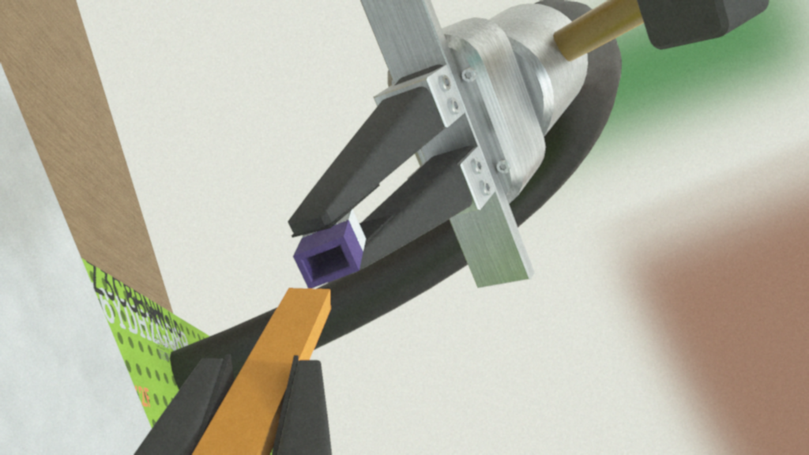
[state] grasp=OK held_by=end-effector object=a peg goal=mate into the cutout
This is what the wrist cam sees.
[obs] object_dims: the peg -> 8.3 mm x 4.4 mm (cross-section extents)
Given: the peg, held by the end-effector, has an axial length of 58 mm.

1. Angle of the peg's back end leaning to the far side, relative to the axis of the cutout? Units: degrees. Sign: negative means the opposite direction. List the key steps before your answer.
Tip at (310, 297)
30 mm back along its center line: (272, 374)
If it were straight, that would be at (284, 370)
The difference has a component of 8.3 px to the far side
At about 5.54 px/mm, that's 8.3 / 5.54 = 1.5 mm
Its back end leans asin(1.5 / 30) = 3° that way, so its tip points to the near side
Answer: 3
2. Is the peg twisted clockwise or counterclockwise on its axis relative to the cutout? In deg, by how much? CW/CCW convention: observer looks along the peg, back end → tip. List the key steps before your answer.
Across its tip, its midline runs from (291, 296) to (328, 298)
Matched to the cutout, that would run from (293, 303) to (326, 291)
So it's rolled about 23° clockwise
Answer: Clockwise, 23 degrees
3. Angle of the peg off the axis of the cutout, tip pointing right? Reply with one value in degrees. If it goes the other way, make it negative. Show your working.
Tip at (310, 297)
30 mm back along its center line: (272, 374)
If it were straight, that would be at (284, 370)
The difference has a component of 10.4 px left
At about 6.26 px/mm, that's 10.4 / 6.26 = 1.7 mm
Its back end leans asin(1.7 / 30) = 3° that way, so its tip points right
Answer: 3
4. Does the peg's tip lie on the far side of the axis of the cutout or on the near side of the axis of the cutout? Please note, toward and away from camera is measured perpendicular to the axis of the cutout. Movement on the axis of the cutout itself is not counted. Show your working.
Tip at (310, 297), cutout at (325, 263)
Gap along the axis ≈ 23.6 mm
Pushed straight in, it lands at (324, 257)
Its miss has a component of 4.7 px to the near side
Scale that way ≈ 4.06 px/mm
Offset = 4.7 / 4.06 = 1.2 mm
Answer: Near side
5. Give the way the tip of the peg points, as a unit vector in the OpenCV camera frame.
[0.08, -0.32, 0.94]
